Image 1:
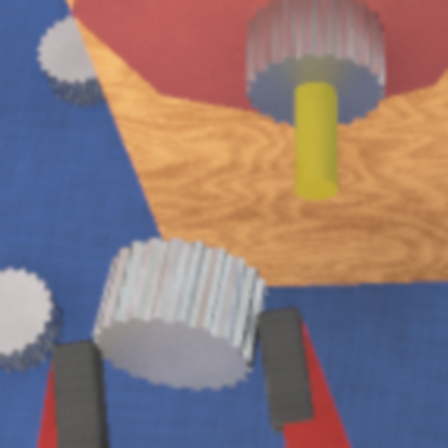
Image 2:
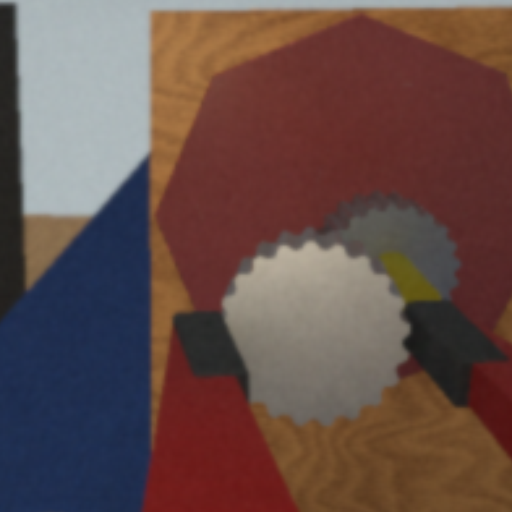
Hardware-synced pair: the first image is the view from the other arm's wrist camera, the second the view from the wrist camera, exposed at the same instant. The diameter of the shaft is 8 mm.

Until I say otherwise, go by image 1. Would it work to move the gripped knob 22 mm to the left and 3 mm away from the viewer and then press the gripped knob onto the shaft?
No. That move goes the wrong way. Tilt the gripped knob's rear end 9 degrees to the right and 5 degrees away from the viewer, pivoting on its leading end. Shift the gripped knob 22 mm to the right and 3 mm away from the viewer. Then slide it straight on.
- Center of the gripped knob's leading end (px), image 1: (189, 278)
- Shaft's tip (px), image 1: (316, 189)
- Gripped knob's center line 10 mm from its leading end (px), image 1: (177, 331)
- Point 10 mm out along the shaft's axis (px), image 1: (316, 240)
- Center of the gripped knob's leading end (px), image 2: (311, 312)
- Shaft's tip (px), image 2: (418, 304)
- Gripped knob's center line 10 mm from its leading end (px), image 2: (311, 327)
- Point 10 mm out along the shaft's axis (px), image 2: (434, 324)
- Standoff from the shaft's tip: 19 mm
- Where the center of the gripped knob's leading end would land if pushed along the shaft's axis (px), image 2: (294, 277)
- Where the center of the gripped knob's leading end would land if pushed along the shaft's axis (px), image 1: (194, 180)
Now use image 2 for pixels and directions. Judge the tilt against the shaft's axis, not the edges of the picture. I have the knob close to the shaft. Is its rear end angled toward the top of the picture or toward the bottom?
Top
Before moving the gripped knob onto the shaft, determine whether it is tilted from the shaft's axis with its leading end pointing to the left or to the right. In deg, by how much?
Right, 8 degrees
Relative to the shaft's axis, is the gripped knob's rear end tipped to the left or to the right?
Left
